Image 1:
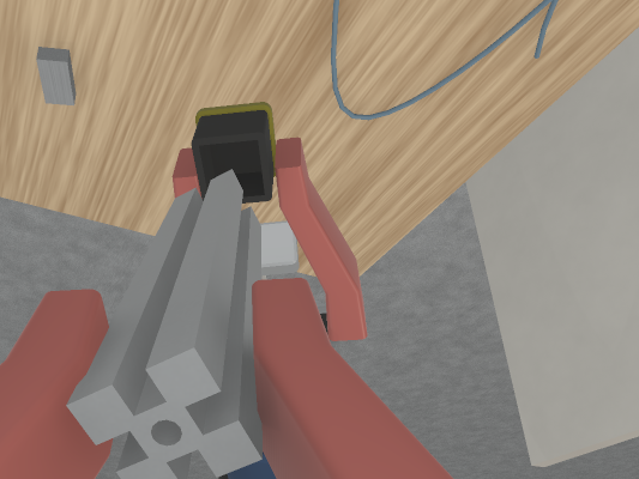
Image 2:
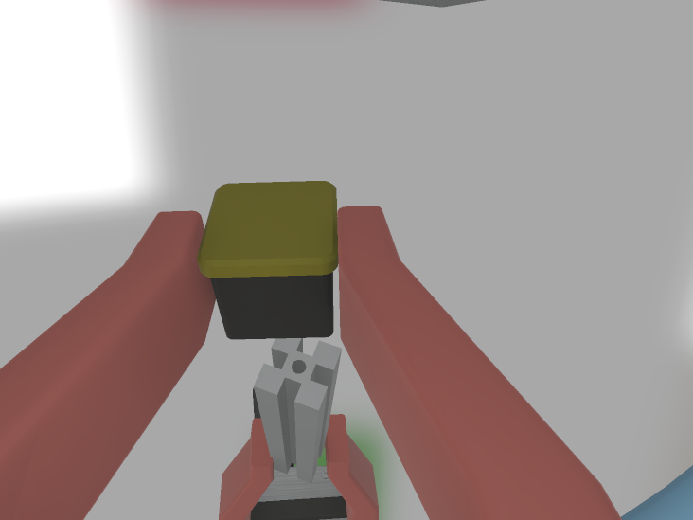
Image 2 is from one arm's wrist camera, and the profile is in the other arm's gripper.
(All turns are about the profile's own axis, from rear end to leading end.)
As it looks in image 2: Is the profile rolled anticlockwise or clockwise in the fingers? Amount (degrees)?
Clockwise, 23 deg
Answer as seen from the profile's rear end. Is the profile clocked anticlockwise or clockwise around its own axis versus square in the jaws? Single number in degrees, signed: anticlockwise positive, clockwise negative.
+23
